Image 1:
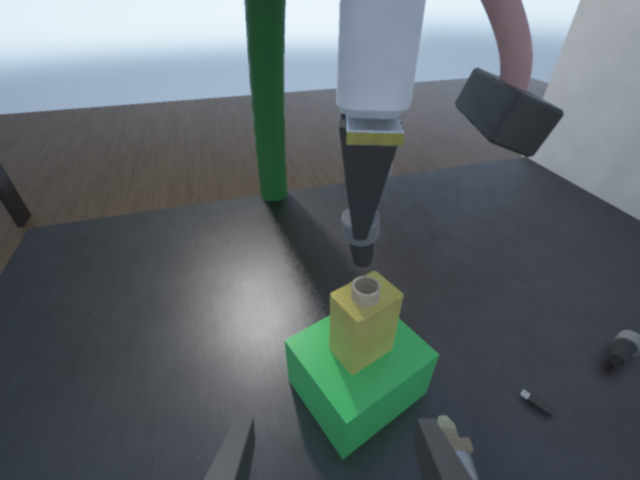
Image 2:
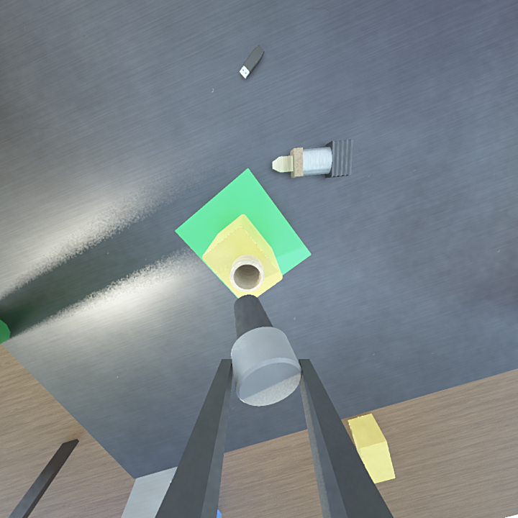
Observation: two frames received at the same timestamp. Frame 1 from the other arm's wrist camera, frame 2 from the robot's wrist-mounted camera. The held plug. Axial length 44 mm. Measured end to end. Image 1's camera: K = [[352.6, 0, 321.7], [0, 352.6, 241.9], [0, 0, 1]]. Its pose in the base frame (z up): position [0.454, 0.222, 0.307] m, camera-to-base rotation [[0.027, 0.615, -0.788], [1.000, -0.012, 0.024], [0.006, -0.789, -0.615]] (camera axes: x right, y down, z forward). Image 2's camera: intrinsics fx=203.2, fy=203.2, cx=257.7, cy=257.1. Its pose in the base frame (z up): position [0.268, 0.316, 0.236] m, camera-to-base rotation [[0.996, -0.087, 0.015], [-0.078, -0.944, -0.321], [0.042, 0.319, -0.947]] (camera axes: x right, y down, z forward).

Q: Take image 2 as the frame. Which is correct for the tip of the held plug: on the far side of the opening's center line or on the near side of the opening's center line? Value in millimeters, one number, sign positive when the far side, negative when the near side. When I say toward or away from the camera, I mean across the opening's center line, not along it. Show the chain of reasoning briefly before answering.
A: Image 2: leading end at (247, 305), opening at (247, 277)
Image 1: leading end at (362, 259), opening at (366, 285)
Let g be the gap along the axis, d the offset away from image 2's camera, and s the offset to the right in image 2
s ≈ 0.2 mm
In image 2 it looks 15.0 mm out along the axis: 0.41 g + 0.91 d = 15.0
In image 1 it looks 18.1 mm out along the axis: 0.71 g - 0.06 d - 0.7 s = 18.1
Solving: g = 26.1 mm, d = 4.7 mm
So: 4.7

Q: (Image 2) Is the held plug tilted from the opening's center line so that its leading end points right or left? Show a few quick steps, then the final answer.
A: Leading end at (247, 305)
30 mm back along its center line: (260, 351)
If it were straight, that would be at (246, 346)
The difference has a component of 14.8 px right
At about 2.5 px/mm, that's 14.8 / 2.5 = 5.9 mm
Its tail end leans asin(5.9 / 30) = 11° that way, so its leading end points left
So: Left

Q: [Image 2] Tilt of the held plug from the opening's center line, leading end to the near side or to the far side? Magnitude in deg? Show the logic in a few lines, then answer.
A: If it were straight, the held plug would be seen about 32° from end-on
It's seen about 39° from end-on
Its tail end leans 39 - 32 = 7° to the far side, so its leading end points to the near side
So: Near side, 7 deg
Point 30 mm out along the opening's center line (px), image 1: (369, 255)
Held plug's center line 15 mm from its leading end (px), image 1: (361, 246)
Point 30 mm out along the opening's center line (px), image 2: (246, 301)
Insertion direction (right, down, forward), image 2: [-0.04, -0.32, 0.95]
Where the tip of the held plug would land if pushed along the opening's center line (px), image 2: (247, 283)
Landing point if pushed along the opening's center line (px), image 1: (359, 285)

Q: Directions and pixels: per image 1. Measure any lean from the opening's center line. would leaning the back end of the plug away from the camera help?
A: yes

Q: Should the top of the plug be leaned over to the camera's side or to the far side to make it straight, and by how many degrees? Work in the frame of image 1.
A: To the far side, 12 degrees.

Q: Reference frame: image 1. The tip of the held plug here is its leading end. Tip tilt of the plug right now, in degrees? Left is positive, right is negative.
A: -5°

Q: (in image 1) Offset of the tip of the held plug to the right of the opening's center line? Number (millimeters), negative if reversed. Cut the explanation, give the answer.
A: -4.8

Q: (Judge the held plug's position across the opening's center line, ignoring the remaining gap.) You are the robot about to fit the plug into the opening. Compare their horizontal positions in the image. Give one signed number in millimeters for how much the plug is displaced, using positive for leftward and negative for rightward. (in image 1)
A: +4.8 mm
